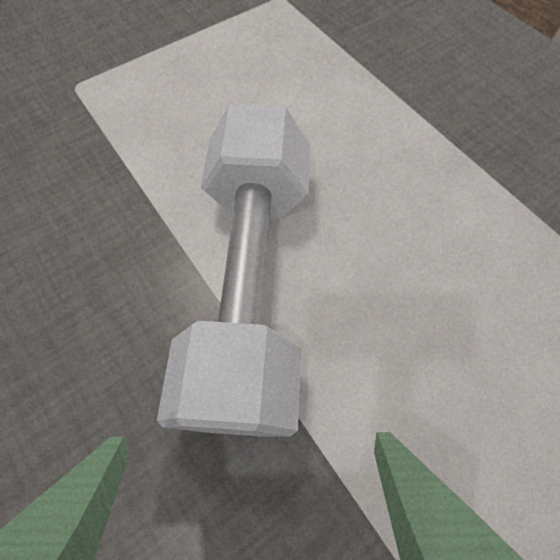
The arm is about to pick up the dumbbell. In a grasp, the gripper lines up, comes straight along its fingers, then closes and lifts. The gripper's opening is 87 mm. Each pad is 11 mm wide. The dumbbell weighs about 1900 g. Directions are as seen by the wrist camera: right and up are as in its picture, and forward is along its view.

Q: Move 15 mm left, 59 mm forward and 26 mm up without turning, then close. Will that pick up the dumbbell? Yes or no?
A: No

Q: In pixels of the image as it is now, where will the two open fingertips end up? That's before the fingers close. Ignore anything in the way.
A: (144, 344) and (316, 341)

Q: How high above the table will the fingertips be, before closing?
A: 54 mm
